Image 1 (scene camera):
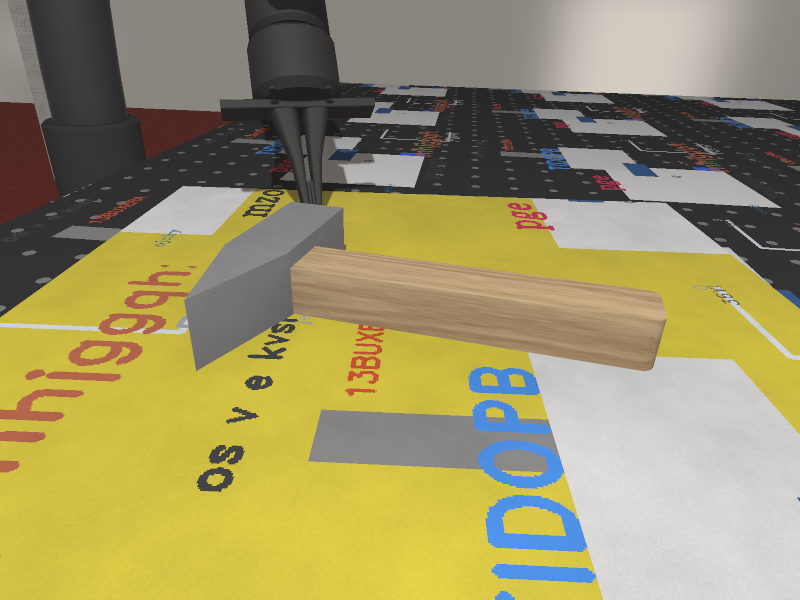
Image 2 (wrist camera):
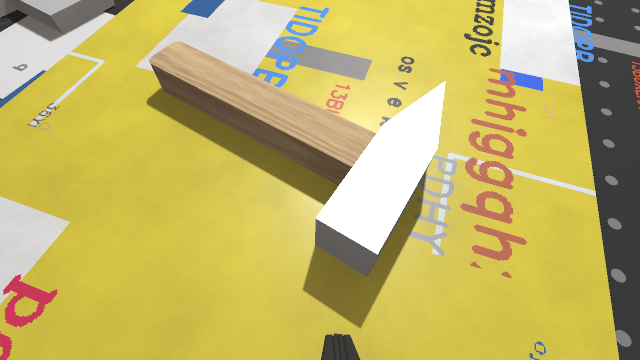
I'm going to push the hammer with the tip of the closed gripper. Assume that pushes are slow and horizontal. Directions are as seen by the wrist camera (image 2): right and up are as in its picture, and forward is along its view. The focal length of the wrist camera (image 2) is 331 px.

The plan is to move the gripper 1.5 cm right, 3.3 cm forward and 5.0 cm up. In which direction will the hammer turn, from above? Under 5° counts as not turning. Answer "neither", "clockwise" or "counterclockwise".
neither
